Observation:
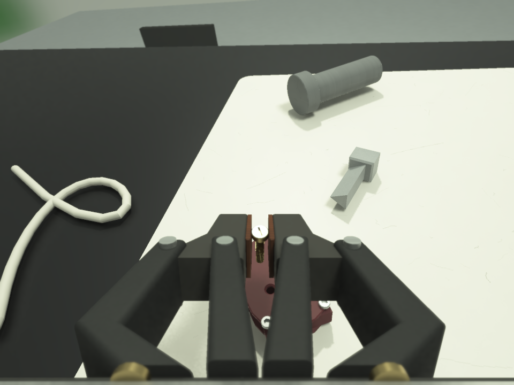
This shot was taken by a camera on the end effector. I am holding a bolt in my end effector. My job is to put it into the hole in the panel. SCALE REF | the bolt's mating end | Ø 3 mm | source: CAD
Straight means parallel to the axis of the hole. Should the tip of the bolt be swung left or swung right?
It should be swung right.
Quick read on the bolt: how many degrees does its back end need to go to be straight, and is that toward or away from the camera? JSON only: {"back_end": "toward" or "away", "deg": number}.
{"back_end": "away", "deg": 3.0}
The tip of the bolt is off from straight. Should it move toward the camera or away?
toward
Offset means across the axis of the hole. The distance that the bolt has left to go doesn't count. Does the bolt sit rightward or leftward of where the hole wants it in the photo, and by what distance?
Leftward, 2.0 mm
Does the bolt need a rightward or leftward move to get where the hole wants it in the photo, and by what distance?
Rightward, 2.0 mm
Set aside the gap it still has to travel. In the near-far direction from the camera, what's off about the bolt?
It's too near the camera.
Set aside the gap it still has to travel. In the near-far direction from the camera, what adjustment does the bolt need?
Move it farther from the camera.
